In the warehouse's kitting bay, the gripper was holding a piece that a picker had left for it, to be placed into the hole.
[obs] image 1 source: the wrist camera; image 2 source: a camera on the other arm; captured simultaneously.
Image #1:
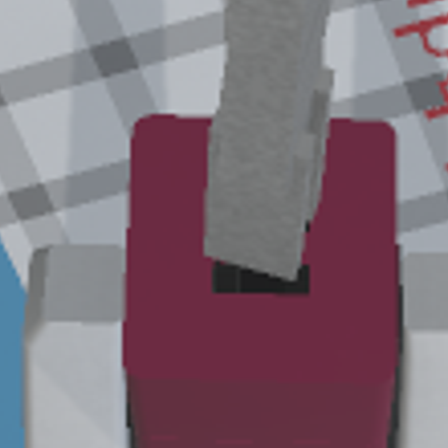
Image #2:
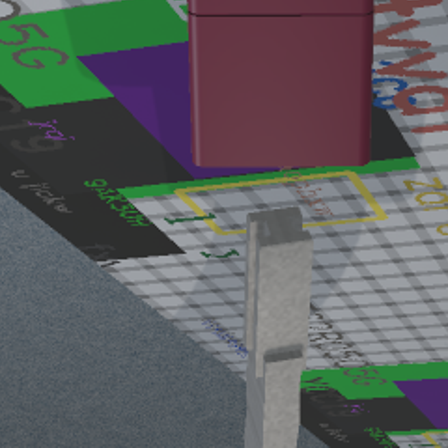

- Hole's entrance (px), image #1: (261,246)
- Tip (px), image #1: (262,227)
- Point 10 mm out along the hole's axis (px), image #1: (260,198)
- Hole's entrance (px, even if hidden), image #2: (281,121)
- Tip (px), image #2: (279,225)
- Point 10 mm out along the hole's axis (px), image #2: (281,206)
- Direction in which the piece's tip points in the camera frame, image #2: [0.03, -0.87, -0.48]
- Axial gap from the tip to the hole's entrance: 11 mm
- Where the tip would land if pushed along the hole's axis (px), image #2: (279,131)
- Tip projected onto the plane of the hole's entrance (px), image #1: (263,279)
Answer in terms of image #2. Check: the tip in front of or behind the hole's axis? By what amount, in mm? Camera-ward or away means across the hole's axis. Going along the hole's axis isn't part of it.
In front, 2 mm
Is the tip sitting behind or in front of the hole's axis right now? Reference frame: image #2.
In front
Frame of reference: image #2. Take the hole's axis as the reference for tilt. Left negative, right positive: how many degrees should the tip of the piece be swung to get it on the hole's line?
-2°
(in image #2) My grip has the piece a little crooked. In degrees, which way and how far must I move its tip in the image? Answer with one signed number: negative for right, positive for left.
2°
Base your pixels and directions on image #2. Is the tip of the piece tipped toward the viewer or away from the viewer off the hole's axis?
Toward
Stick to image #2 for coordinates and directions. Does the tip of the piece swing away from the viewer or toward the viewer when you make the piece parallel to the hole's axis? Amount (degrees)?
Away, 6°
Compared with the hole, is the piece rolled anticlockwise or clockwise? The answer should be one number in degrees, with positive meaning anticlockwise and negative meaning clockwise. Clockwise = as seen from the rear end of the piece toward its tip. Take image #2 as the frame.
-15
